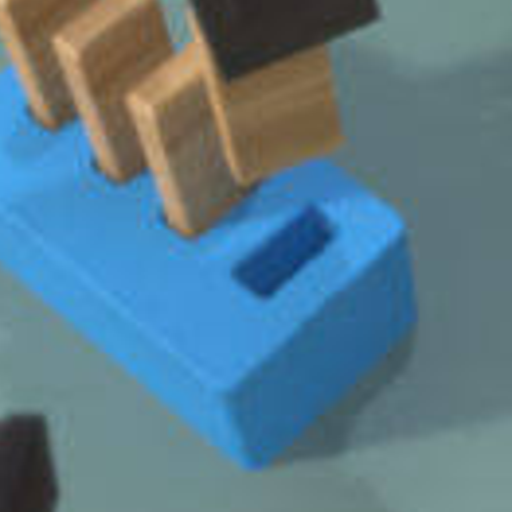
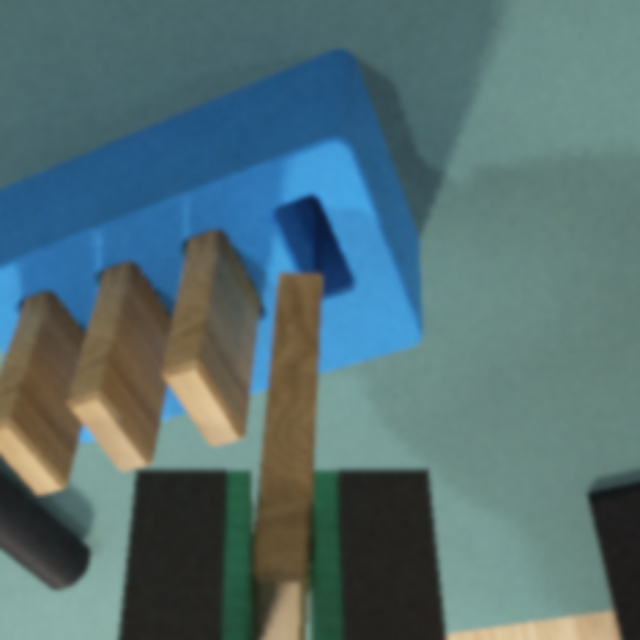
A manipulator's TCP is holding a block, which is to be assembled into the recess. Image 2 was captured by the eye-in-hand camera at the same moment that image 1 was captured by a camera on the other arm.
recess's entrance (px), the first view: (288, 249)
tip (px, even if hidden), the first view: (286, 154)
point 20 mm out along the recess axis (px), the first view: (269, 168)
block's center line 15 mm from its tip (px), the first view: (271, 85)
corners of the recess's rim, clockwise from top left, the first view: (229, 272), (311, 200), (346, 226), (264, 300)
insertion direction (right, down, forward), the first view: [0.04, 0.50, 0.86]
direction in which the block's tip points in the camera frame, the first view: [0.03, 0.50, 0.86]
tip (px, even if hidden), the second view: (299, 317)
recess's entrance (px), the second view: (314, 249)
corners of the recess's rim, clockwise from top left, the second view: (270, 210), (316, 194), (356, 286), (313, 300)
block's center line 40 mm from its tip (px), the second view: (283, 548)
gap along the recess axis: 19.8 mm
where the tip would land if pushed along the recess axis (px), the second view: (306, 231)
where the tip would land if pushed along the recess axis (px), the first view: (304, 234)
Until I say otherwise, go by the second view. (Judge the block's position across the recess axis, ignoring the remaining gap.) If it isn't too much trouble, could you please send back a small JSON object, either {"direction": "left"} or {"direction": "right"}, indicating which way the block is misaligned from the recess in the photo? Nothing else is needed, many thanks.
{"direction": "left"}
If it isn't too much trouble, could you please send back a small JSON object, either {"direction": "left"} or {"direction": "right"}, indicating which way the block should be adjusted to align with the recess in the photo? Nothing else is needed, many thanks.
{"direction": "right"}
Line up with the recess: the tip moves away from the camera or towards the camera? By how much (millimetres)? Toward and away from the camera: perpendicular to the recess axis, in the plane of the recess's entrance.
away, 2.9 mm
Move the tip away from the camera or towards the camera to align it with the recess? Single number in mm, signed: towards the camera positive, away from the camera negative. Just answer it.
-2.9
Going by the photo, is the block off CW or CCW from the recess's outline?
It's off 23.5° CW.
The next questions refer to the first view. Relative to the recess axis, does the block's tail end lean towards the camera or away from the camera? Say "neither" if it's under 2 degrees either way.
neither
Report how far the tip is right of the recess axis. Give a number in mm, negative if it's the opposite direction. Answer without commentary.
+2.7
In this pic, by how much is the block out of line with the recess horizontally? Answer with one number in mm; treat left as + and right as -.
-2.7 mm
